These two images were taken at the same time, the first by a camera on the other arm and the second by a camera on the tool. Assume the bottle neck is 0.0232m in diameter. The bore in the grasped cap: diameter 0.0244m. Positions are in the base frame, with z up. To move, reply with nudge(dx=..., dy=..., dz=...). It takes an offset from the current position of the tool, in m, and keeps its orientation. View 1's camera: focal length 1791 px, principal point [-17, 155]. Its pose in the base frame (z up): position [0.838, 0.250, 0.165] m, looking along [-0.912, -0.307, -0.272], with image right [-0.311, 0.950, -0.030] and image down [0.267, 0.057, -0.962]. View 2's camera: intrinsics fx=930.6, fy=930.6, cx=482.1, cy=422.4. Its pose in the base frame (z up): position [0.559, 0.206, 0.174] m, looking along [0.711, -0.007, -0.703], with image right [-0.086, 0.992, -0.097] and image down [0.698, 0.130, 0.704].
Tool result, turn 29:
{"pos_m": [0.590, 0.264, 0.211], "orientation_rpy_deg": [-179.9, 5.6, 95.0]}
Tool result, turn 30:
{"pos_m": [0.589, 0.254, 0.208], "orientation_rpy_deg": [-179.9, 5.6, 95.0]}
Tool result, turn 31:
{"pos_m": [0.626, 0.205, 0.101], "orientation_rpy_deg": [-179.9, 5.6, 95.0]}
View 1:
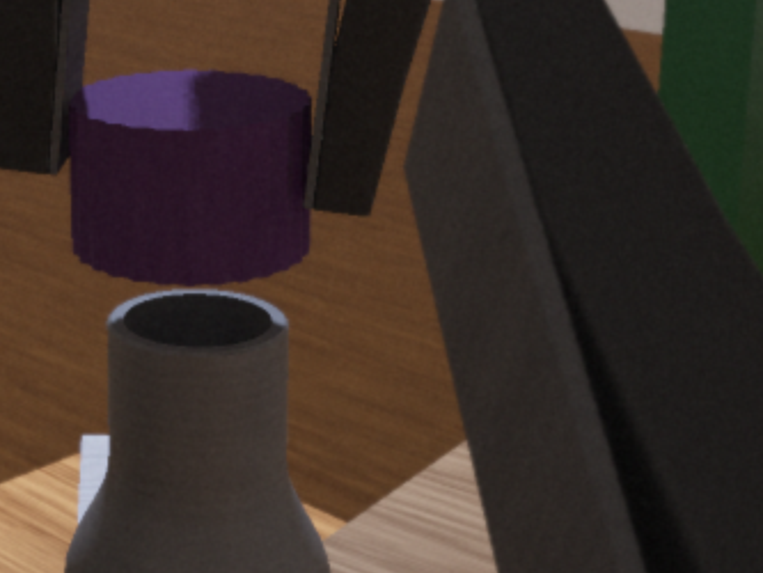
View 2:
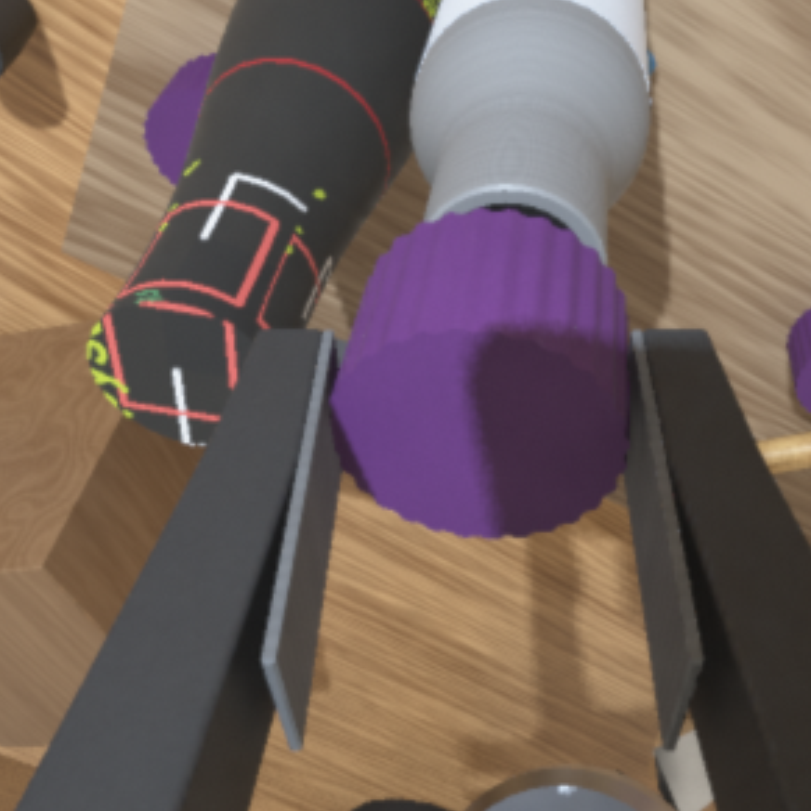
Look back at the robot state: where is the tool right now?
[0.626, 0.205, 0.101]

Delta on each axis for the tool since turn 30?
[0.037, -0.049, -0.107]
